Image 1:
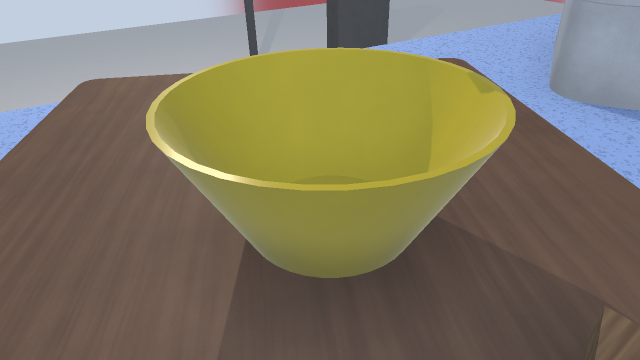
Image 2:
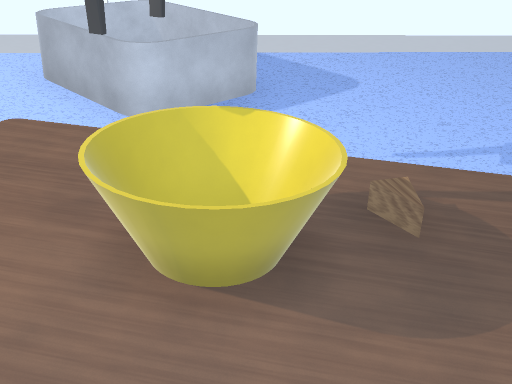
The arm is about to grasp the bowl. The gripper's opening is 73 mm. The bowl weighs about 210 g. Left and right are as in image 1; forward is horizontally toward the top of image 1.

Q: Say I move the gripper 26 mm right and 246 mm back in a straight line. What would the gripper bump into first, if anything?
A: Nothing
